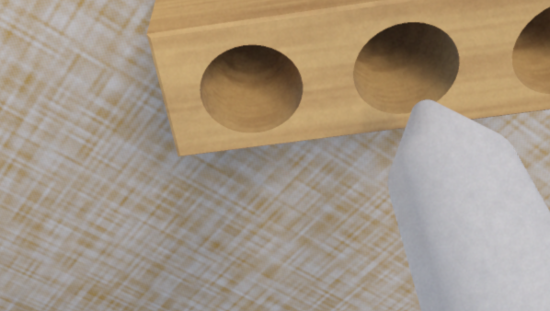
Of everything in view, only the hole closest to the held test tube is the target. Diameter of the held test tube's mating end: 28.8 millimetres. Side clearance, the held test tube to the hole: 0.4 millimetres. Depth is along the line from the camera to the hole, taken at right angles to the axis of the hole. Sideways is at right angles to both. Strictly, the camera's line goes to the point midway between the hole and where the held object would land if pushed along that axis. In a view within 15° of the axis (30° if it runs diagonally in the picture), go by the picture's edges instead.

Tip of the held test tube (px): [425, 111]
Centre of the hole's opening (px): [406, 69]
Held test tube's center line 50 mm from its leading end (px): [485, 258]
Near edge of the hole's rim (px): [386, 28]
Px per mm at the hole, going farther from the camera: 3.0
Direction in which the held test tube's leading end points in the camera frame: [0.01, -0.56, 0.83]
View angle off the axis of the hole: 33°
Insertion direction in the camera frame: [0.00, -0.54, 0.84]
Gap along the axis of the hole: 18 mm
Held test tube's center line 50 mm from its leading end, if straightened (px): [491, 253]
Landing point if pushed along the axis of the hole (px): [409, 76]
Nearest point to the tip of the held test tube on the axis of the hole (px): [422, 105]
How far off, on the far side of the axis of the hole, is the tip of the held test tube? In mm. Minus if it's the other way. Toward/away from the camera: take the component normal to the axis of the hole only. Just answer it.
2
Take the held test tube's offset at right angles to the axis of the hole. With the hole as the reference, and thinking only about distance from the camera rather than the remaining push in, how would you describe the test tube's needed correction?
Closer to the camera
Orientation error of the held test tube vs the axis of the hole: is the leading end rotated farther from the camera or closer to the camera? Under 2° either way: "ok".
ok
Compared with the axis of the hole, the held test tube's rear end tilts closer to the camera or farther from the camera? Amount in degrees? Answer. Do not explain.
Farther, 1°
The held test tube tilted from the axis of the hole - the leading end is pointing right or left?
Right
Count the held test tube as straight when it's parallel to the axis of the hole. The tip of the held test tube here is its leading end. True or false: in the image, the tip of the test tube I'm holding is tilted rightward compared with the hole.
True
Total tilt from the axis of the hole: 2°
